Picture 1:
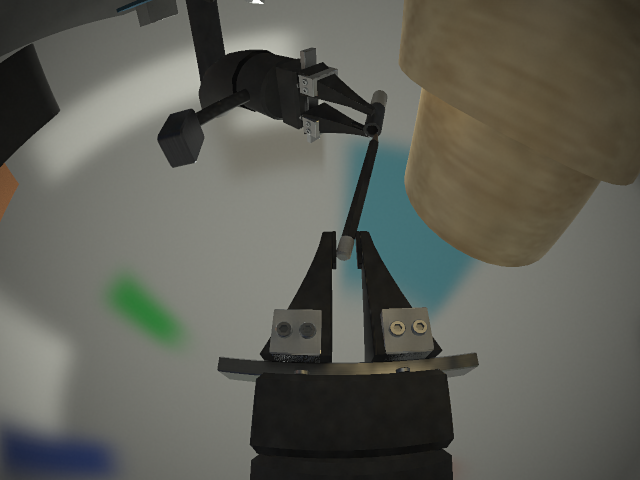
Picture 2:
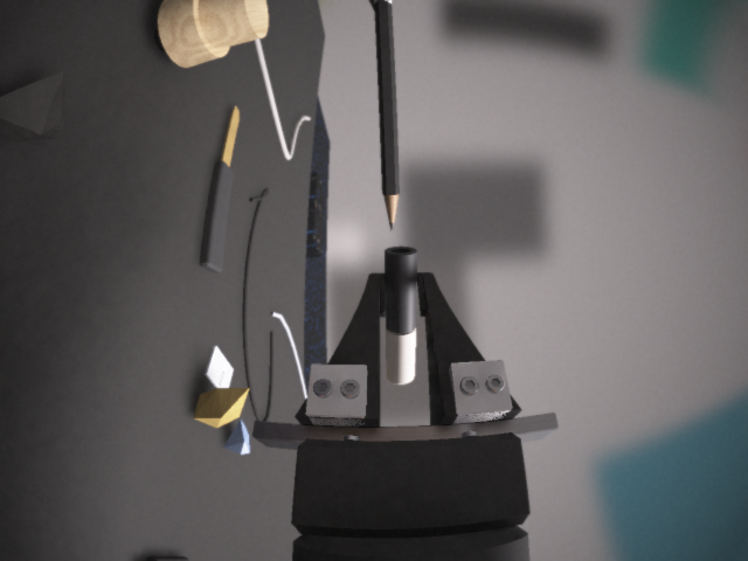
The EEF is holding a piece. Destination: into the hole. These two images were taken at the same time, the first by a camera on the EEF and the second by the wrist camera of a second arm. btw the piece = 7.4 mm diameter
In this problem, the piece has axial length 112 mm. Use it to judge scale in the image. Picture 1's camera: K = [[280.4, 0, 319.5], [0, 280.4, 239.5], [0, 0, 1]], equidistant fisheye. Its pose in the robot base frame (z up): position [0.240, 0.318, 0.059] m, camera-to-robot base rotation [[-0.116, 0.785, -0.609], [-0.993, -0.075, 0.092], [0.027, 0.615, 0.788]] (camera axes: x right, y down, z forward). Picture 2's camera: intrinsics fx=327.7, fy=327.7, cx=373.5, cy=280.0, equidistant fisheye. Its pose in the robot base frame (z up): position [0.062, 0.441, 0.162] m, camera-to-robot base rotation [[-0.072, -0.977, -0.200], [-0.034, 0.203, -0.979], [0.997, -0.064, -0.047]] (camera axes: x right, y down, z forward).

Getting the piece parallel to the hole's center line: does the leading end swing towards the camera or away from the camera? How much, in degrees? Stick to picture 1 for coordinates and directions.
0°
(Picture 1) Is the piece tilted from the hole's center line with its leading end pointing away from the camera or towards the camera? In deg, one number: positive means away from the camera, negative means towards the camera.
0
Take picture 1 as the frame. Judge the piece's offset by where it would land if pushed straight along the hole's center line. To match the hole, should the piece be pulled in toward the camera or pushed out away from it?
Pushed out
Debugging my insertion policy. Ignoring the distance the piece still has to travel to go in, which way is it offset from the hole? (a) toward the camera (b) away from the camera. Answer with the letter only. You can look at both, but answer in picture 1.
a
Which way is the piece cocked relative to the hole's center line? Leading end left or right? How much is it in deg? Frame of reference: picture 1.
1° right
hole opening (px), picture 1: (372, 130)
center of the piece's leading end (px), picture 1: (377, 132)
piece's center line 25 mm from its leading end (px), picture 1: (372, 150)
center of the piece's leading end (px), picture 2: (391, 231)
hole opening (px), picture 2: (400, 250)
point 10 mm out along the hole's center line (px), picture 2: (400, 226)
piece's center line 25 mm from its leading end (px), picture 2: (390, 172)
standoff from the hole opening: 7.4 mm
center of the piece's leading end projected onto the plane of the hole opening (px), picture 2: (392, 247)
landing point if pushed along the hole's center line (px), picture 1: (378, 127)
